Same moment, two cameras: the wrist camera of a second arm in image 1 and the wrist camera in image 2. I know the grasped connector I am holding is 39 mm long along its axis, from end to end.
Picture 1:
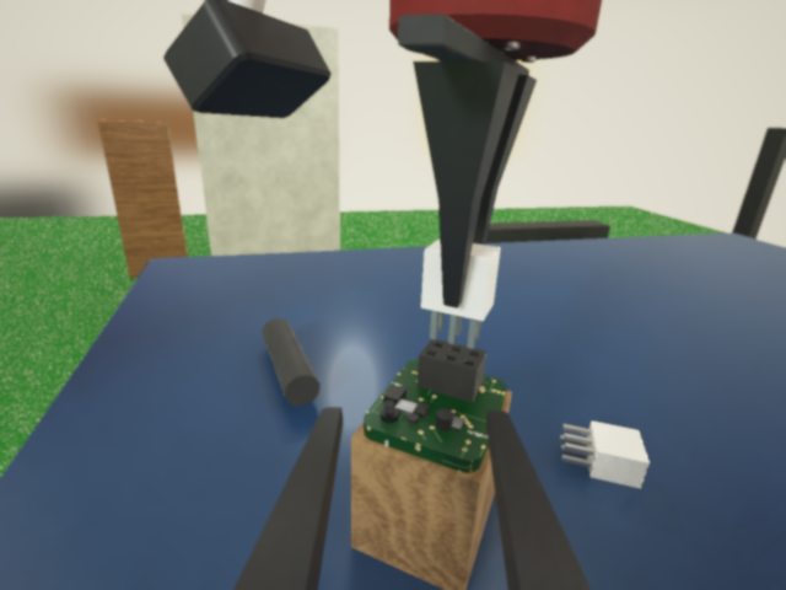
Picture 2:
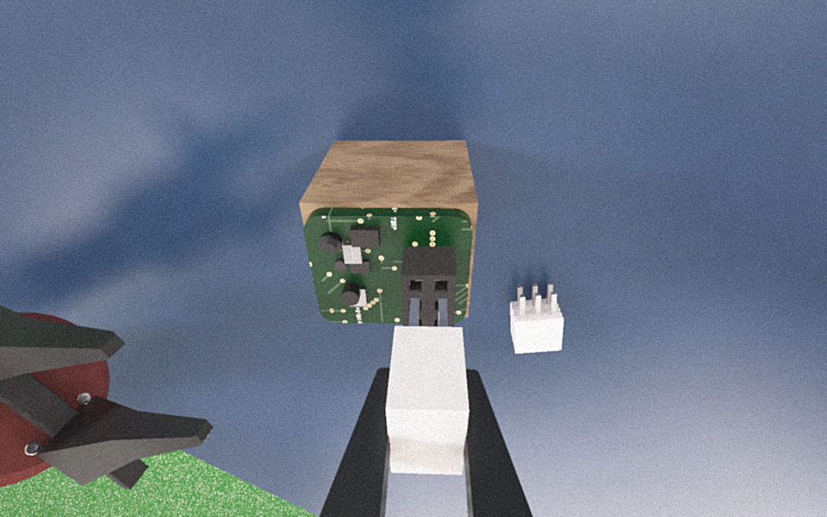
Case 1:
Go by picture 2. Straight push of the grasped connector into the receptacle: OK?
Yes. It's lined up and straight, so push it straight in.
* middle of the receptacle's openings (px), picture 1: [453, 353]
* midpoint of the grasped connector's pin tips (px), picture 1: [454, 338]
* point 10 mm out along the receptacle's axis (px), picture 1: [455, 332]
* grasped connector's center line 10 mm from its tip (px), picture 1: [456, 316]
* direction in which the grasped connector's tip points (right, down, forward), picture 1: [-0.04, 0.92, 0.38]
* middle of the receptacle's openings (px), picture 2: [428, 306]
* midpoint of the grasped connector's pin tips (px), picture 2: [428, 321]
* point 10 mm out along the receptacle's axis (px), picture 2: [428, 329]
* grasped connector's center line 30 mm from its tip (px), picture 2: [427, 409]
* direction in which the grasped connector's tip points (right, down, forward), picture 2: [0.04, -0.57, 0.82]
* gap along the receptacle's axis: 7 mm
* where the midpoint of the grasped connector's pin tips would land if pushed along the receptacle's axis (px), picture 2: [428, 306]
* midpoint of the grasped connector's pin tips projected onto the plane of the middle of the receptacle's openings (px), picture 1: [453, 352]
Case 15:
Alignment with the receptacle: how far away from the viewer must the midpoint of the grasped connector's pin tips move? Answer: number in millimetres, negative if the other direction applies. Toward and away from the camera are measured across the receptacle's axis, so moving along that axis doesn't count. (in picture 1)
0
